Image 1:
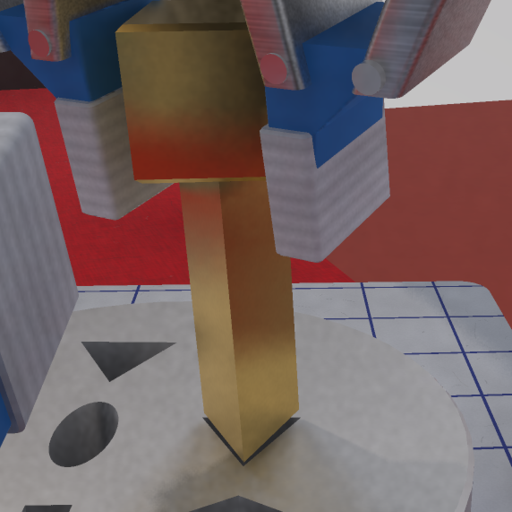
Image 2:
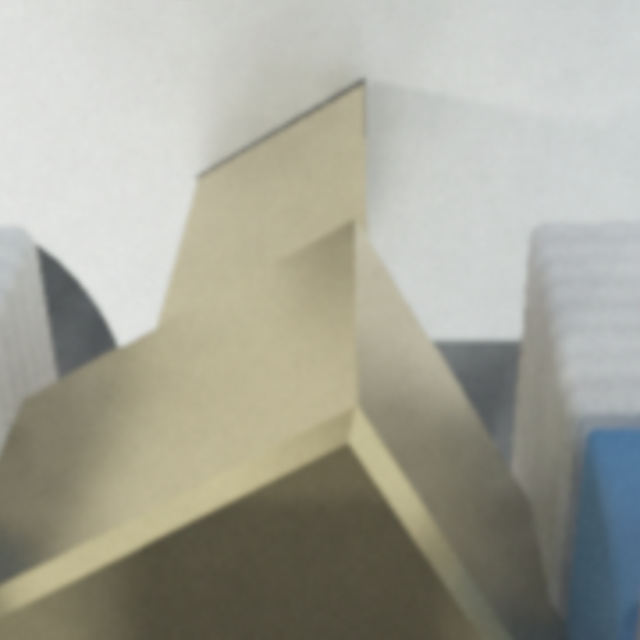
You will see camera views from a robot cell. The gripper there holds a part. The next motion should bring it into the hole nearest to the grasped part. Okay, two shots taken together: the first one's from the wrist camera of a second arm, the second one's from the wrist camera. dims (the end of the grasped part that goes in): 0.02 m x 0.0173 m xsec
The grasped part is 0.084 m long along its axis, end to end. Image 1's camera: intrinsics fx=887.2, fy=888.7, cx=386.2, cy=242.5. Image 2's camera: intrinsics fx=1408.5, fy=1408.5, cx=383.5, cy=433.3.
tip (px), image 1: [249, 429]
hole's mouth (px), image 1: [249, 432]
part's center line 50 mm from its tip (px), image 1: [230, 201]
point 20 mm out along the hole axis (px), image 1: [247, 344]
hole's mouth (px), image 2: [308, 176]
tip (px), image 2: [308, 177]
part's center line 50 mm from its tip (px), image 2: [289, 408]
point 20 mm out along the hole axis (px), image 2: [304, 233]
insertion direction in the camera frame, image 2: [-0.03, -0.43, 0.90]
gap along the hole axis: 0.0008 m
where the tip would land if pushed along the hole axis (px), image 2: [308, 175]
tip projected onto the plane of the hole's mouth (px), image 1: [249, 432]
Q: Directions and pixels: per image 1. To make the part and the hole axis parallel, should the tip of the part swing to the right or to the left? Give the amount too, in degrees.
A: left, 3°
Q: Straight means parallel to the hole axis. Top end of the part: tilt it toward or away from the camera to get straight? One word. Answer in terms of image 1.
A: away
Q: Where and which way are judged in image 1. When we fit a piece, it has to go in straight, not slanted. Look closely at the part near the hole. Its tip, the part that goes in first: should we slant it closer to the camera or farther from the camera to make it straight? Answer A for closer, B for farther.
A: A
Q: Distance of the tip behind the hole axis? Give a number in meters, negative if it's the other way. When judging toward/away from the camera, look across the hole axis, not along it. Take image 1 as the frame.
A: 0.0001
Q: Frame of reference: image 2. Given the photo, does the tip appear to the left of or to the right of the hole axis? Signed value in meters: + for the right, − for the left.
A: 0.0000
